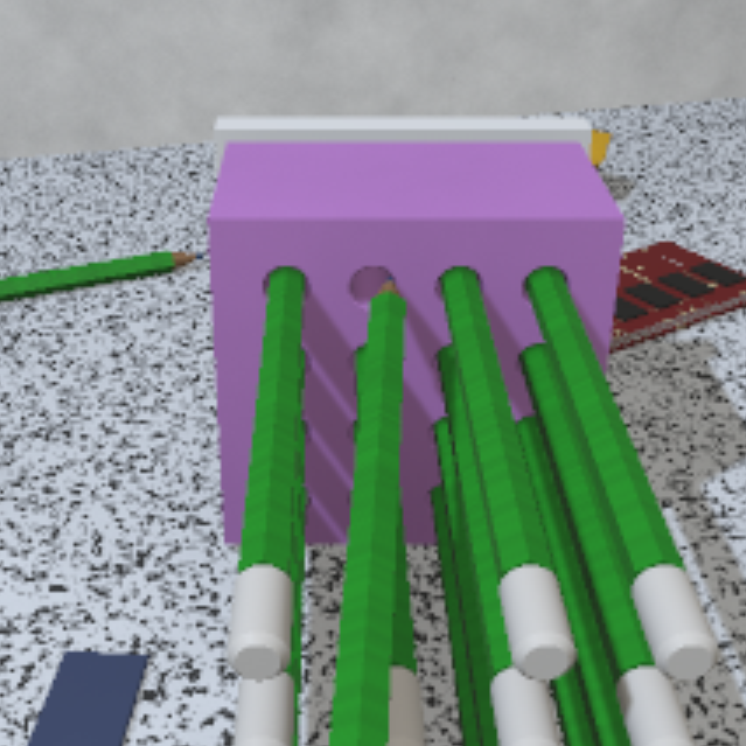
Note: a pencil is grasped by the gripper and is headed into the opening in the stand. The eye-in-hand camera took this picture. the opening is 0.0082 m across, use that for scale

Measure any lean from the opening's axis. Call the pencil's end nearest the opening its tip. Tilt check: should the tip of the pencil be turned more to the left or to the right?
left

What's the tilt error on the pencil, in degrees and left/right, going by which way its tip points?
4.7° right

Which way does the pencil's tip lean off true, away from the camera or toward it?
Toward

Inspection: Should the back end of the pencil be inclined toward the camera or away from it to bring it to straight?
The back end should be inclined 3.3° toward the camera.

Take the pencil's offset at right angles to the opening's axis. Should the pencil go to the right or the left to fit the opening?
It should go to the left.

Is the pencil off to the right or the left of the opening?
It's off to the right.

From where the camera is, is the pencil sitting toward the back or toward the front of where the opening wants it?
front

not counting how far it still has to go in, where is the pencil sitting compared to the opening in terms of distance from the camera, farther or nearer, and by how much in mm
nearer, 2 mm
